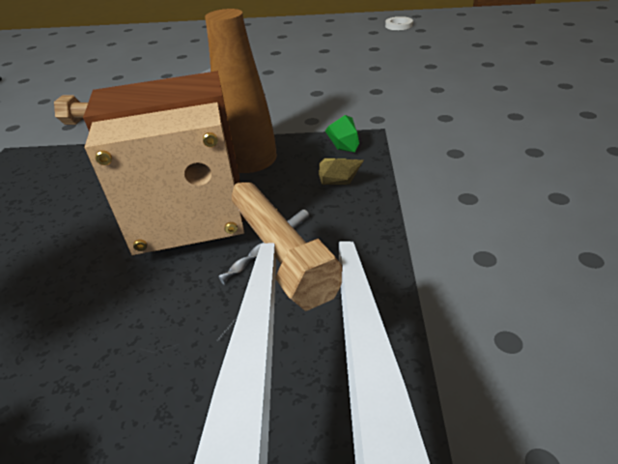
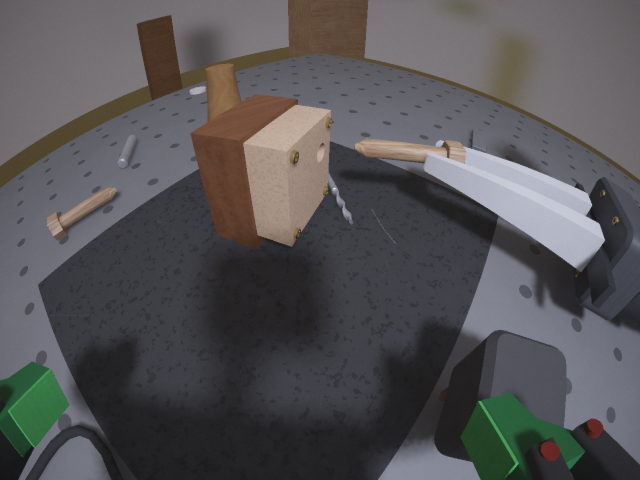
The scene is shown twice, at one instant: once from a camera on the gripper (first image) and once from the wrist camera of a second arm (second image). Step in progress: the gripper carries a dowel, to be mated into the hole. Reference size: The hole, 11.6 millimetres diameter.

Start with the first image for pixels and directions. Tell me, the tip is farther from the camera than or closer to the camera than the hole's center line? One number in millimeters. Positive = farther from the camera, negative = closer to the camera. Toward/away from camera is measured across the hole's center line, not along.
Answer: -1.3
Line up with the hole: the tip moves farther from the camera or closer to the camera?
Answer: farther
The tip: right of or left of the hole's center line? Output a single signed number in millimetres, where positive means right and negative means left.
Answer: 16.0
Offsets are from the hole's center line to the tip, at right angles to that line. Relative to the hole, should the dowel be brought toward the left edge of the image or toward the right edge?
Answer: It should be brought toward the left edge.
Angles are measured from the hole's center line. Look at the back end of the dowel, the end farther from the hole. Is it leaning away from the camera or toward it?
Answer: Toward it
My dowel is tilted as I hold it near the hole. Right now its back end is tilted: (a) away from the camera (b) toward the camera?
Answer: b
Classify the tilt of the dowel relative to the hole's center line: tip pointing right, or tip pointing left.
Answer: left
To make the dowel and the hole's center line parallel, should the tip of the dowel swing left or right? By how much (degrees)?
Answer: 17° right
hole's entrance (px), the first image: [197, 174]
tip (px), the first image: [238, 187]
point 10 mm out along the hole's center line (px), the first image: [198, 186]
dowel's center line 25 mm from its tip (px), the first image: [264, 218]
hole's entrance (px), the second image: [320, 152]
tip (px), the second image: [354, 146]
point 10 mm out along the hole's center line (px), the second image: [337, 156]
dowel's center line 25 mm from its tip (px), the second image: [396, 150]
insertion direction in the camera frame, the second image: [-0.92, -0.29, 0.28]
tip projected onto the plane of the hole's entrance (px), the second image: [330, 141]
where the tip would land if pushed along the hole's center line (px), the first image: [234, 168]
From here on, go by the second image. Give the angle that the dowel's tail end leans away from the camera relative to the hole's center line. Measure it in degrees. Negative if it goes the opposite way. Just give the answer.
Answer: 15
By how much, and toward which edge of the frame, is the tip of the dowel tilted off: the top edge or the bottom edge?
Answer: 9° toward the bottom edge
